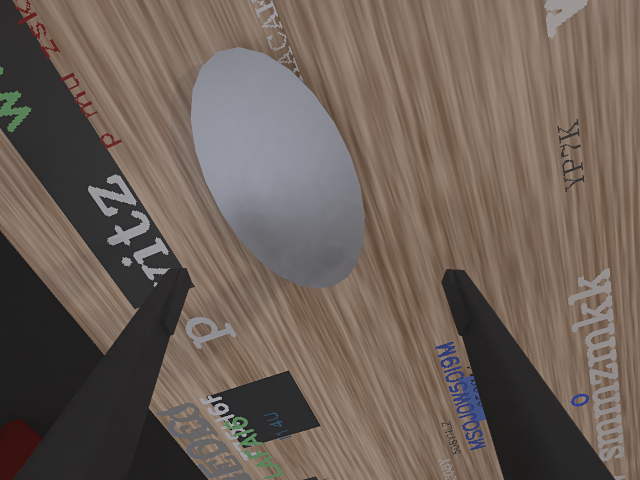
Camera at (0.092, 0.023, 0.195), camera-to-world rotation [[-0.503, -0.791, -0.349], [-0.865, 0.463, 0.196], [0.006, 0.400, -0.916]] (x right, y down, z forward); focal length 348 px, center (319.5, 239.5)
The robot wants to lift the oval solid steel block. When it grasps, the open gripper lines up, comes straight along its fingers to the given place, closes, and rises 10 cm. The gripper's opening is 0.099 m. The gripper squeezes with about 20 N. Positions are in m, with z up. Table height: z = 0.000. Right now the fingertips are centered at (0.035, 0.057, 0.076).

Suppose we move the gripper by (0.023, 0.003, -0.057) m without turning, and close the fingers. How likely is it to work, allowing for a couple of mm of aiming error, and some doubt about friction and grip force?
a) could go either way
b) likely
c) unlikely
a

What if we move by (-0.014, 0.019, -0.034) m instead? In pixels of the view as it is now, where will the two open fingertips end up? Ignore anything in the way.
(200, 279) and (396, 279)

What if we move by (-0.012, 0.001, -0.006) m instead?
(210, 289) and (447, 290)

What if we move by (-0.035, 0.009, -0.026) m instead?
(237, 309) and (436, 310)

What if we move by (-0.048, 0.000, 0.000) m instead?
(258, 356) and (484, 357)

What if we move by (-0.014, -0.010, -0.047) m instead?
(251, 241) and (440, 242)

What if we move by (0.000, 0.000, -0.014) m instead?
(200, 257) and (432, 258)

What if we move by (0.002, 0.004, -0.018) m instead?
(194, 254) and (420, 255)
